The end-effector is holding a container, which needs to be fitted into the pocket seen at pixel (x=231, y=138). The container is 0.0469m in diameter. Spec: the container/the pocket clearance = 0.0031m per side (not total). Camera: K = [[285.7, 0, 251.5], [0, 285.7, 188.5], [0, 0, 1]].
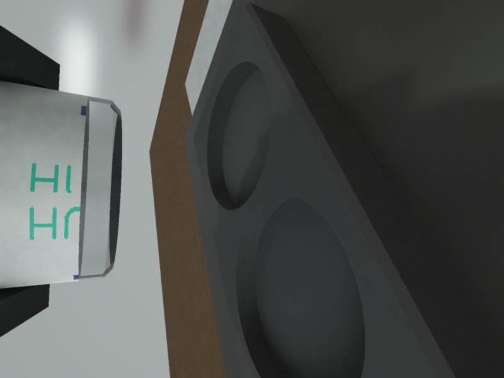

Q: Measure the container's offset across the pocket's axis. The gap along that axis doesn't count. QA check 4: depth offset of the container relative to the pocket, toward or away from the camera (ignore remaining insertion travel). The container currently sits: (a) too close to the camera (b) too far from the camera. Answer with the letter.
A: a
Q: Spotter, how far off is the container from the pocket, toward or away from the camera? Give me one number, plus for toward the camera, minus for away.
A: +10.6 mm
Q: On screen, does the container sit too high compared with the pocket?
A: No
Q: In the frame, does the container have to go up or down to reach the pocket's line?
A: It has to go up in the frame.
